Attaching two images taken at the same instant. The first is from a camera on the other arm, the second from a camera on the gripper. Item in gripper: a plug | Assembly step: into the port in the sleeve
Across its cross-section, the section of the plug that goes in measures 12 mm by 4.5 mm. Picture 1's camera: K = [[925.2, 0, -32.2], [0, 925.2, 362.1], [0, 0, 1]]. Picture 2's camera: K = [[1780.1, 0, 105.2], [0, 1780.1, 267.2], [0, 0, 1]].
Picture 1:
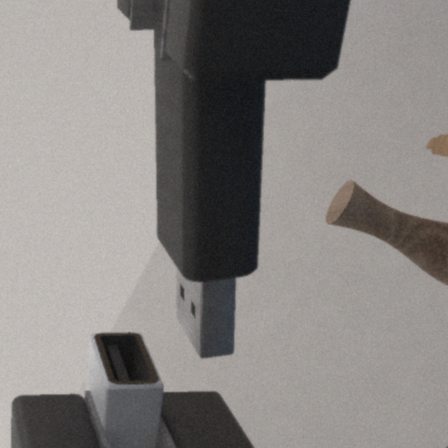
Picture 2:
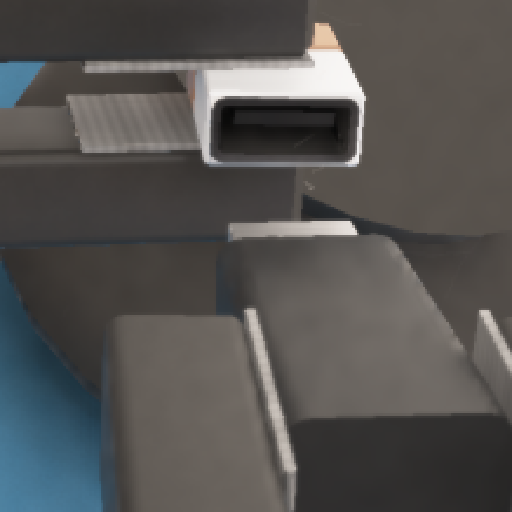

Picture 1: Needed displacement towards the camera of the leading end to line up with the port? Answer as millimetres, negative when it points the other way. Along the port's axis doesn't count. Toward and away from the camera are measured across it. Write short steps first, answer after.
Picture 1: leading end at (204, 336), port at (125, 357)
Picture 2: leading end at (288, 243), port at (284, 130)
Let g be the gap along the axis, d the offset away from picture 1's camera, and s the offset to the right in picture 1
s ≈ 10.1 mm
In picture 1 it looks 3.8 mm out along the axis: 0.87 g + 0.48 d - 0.02 s = 3.8
In picture 2 it looks -3.3 mm across the axis (right is positive): 0.79 d - 0.61 s = -3.3
Solving: g = 2.6 mm, d = 3.6 mm
=> +3.6
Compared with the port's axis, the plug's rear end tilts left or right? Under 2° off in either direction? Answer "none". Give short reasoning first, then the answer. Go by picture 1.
Leading end at (204, 336)
30 mm back along its center line: (206, 116)
If it were straight, that would be at (235, 114)
The difference has a component of 28.6 px left
At about 8.61 px/mm, that's 28.6 / 8.61 = 3.3 mm
Its rear end leans asin(3.3 / 30) = 6° that way, so its leading end points right
=> Left
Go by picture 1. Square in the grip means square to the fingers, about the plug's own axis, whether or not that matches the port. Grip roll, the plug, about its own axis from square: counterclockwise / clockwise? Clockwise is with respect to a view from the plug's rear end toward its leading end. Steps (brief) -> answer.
Across its leading end, its midline runs from (187, 338) to (220, 333)
Square in the fingers, that would run from (187, 338) to (220, 334)
So it's rolled about 2° counterclockwise
=> Counterclockwise
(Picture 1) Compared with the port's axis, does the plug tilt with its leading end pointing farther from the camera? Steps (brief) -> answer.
If it were straight, the plug would be seen about 63° from end-on
It's seen about 61° from end-on
Its rear end leans 63 - 61 = 2° closer to the camera, so its leading end points farther from the camera
=> Yes
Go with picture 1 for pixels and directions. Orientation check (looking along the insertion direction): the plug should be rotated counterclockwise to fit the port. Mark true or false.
False
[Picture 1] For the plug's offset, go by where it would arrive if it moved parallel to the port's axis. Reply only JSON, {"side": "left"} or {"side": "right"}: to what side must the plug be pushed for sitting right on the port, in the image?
{"side": "left"}
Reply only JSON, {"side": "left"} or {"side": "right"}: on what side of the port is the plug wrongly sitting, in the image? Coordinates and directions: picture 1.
{"side": "right"}
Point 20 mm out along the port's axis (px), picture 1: (138, 218)
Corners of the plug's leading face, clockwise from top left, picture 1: (176, 318), (207, 314), (234, 355), (200, 359)
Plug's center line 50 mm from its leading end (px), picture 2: (387, 458)
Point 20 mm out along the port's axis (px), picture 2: (314, 212)
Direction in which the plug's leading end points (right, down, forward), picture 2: [-0.04, -0.32, 0.95]
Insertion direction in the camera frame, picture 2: [-0.04, -0.42, 0.91]
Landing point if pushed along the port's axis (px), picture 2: (285, 232)
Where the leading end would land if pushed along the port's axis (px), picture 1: (201, 353)
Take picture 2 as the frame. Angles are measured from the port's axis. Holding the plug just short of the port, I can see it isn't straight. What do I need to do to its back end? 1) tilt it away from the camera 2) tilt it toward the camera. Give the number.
1
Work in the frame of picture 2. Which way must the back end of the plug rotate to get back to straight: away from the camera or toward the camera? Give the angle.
Away from the camera, 6°
